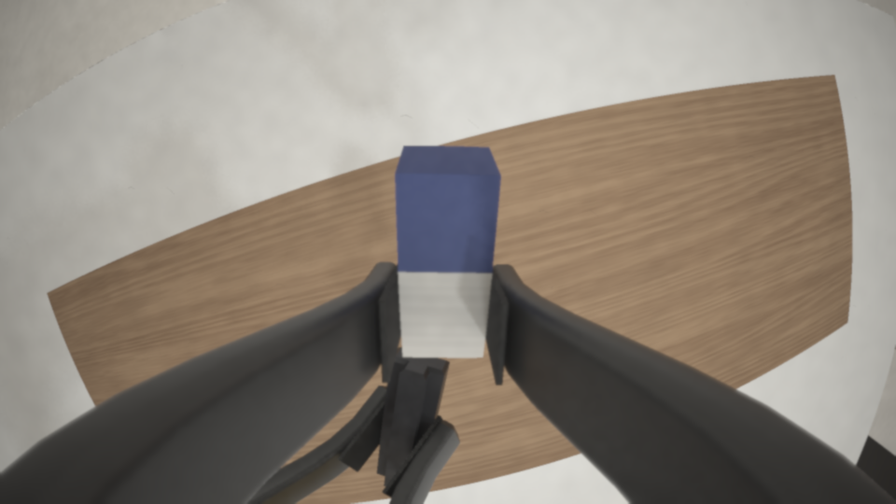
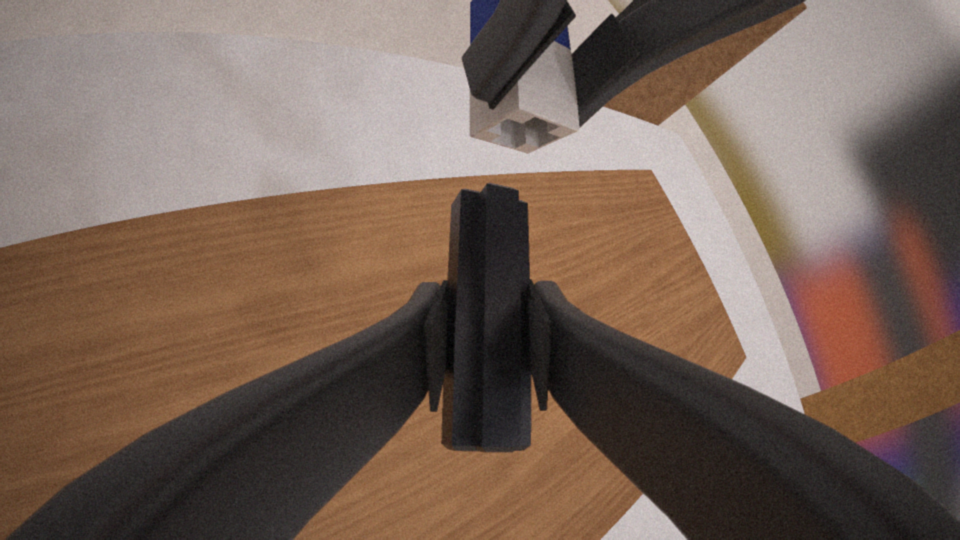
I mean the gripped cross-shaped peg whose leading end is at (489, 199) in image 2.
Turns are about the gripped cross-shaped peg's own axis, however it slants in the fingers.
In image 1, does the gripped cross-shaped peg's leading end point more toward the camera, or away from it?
Toward

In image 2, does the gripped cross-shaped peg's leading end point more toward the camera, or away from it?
Away

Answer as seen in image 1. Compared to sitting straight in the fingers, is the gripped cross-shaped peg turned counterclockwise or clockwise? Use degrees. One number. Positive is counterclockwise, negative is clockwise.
+21

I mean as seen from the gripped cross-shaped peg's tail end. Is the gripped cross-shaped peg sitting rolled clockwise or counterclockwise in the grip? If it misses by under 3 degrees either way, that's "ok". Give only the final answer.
Clockwise

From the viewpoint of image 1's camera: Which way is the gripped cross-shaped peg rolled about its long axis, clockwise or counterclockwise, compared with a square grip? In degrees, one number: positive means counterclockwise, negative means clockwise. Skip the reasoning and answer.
+21

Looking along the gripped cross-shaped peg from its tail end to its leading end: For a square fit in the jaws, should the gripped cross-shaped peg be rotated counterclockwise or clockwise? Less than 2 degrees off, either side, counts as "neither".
Counterclockwise
